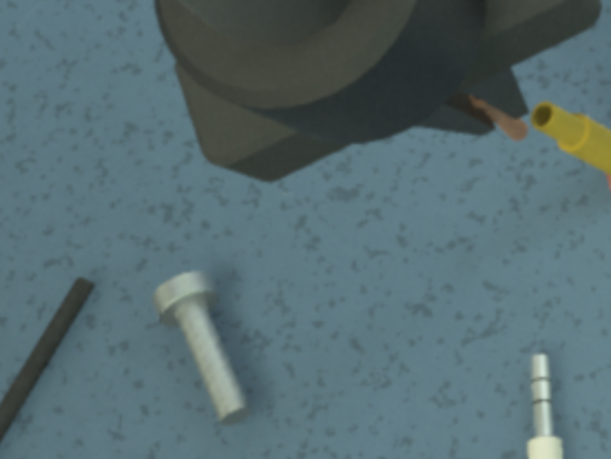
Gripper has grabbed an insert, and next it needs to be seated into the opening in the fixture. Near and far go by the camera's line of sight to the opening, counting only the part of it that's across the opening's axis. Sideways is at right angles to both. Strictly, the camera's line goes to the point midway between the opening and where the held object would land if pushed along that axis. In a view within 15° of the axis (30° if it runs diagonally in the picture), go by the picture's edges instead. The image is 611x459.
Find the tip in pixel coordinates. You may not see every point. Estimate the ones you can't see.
(518, 131)

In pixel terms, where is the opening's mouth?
(542, 115)

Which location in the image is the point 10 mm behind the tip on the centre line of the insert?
(507, 119)

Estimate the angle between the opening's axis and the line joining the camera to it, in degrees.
41

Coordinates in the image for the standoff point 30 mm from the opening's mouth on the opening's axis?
(488, 85)

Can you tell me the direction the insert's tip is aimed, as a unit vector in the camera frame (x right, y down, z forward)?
[0.30, 0.39, 0.87]

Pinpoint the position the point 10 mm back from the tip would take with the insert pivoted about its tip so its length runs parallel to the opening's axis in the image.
(500, 121)

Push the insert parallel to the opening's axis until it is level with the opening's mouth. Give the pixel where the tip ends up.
(538, 141)

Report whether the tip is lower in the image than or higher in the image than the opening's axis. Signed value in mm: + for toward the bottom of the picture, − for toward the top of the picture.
+8.4

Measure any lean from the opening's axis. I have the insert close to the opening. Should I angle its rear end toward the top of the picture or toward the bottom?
Bottom

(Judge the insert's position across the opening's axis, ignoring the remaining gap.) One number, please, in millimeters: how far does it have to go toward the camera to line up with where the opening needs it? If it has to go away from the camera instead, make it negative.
-3.9 mm

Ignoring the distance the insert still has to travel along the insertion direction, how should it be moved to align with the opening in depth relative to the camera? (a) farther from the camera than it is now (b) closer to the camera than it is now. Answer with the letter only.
a

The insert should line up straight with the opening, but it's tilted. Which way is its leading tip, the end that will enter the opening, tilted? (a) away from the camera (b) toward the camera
a

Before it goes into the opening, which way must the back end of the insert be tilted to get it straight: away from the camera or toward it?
The back end must be tilted 12° away from the camera.
